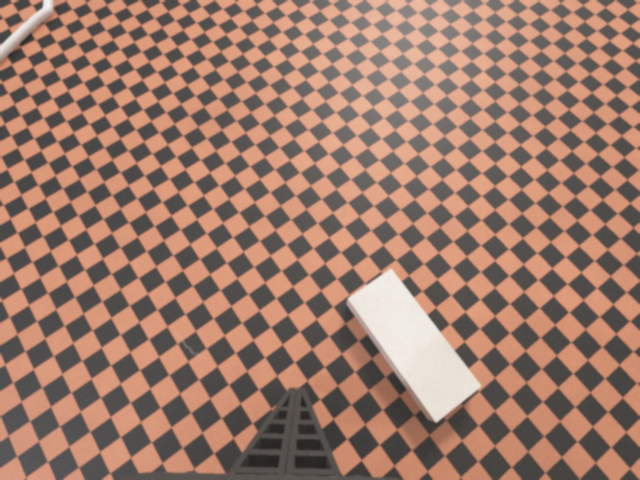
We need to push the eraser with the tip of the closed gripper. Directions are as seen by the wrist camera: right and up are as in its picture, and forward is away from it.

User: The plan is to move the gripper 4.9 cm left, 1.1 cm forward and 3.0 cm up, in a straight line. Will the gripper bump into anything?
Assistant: No.
